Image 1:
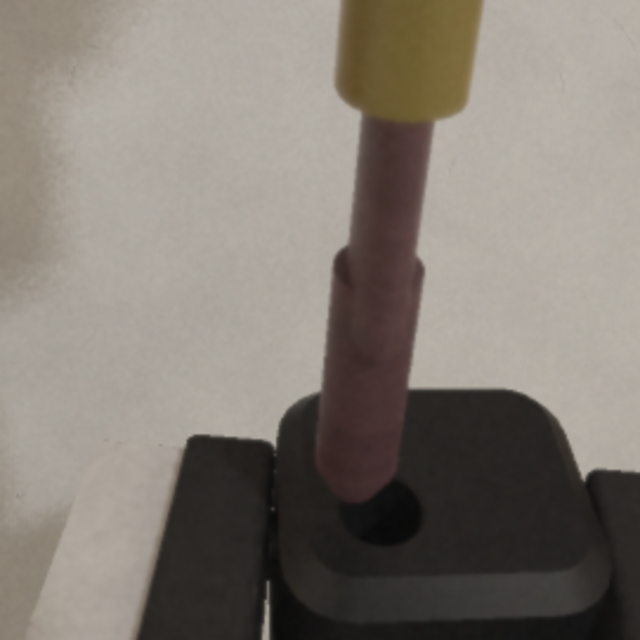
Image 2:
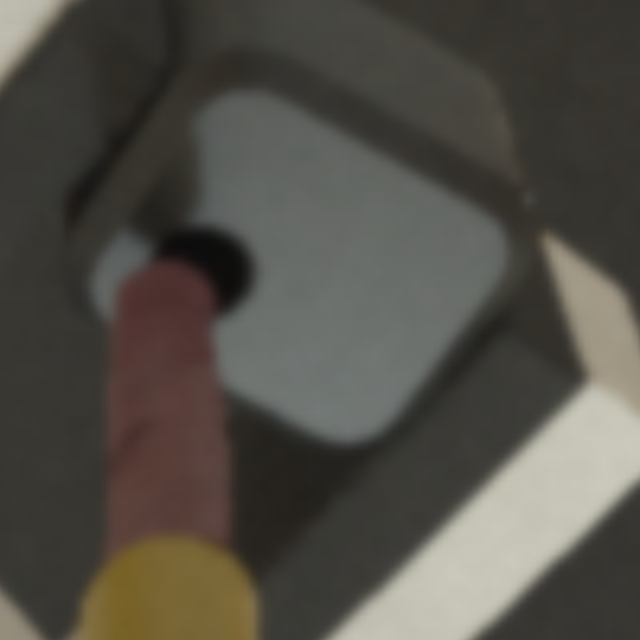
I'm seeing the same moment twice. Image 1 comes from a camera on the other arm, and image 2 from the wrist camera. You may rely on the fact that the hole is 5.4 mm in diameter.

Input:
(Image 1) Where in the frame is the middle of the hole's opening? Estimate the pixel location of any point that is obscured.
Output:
(381, 507)
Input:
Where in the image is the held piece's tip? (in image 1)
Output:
(352, 484)
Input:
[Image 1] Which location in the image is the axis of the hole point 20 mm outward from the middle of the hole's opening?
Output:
(416, 258)
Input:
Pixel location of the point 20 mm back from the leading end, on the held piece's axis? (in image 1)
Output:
(384, 222)
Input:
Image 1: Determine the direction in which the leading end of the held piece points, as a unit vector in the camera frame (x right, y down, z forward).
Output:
[-0.09, 0.89, 0.45]
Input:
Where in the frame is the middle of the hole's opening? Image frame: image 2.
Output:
(201, 274)
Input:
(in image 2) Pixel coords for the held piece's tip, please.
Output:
(162, 285)
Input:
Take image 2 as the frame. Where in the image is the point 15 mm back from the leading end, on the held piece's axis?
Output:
(165, 441)
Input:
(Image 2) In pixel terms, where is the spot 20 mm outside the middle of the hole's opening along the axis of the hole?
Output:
(209, 483)
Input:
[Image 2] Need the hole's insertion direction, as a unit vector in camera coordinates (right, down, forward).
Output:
[0.03, -0.45, 0.89]
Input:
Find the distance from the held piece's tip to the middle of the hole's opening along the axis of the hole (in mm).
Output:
2.6 mm
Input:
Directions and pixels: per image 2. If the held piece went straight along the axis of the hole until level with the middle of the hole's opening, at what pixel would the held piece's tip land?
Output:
(162, 261)
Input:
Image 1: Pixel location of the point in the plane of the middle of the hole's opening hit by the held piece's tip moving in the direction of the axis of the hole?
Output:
(349, 513)
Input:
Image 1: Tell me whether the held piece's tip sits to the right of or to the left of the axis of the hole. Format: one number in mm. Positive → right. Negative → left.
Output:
-2.0
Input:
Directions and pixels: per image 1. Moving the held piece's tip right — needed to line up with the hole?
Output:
yes
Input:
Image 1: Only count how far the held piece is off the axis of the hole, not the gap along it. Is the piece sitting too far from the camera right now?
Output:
No
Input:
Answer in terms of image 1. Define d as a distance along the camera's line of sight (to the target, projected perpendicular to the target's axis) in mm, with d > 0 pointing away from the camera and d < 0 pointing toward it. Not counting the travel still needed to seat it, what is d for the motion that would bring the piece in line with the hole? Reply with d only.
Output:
0.8
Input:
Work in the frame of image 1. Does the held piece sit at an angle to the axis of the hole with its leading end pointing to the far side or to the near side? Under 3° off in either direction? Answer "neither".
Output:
neither
